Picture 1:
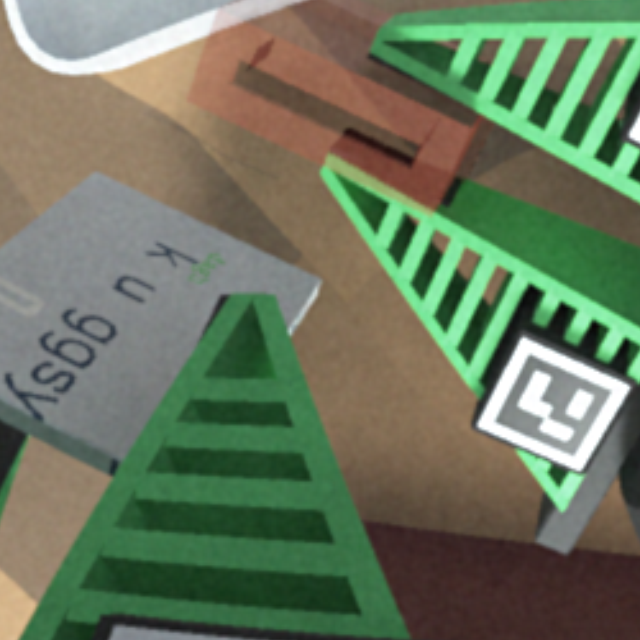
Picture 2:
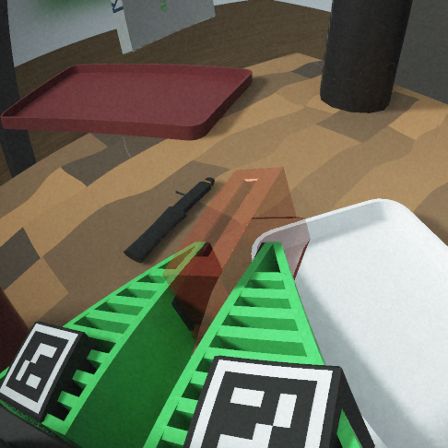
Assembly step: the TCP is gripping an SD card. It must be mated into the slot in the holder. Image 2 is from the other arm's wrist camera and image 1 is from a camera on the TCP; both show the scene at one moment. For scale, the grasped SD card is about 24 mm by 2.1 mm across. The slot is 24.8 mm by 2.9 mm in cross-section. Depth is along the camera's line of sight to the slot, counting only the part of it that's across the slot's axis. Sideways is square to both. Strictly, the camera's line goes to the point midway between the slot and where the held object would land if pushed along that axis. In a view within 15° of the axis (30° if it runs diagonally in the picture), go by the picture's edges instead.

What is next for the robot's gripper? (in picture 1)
It's lined up and straight, so slide it straight in.
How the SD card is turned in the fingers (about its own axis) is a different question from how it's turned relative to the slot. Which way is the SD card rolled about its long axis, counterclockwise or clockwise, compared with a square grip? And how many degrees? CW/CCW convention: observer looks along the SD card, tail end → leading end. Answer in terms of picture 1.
Clockwise, 28°
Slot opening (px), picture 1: (323, 113)
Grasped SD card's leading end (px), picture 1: (203, 232)
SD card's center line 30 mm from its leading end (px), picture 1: (45, 410)
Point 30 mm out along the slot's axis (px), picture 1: (228, 206)
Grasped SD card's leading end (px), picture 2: (174, 32)
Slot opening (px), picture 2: (227, 213)
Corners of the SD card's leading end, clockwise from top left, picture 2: (123, 55), (206, 18), (215, 16), (133, 52)
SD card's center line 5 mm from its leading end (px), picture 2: (169, 3)
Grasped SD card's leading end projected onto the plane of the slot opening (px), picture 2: (227, 213)
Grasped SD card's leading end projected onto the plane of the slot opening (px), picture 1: (323, 114)
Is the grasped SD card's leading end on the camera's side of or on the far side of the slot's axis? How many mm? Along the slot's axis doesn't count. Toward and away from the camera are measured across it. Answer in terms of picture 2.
0 mm
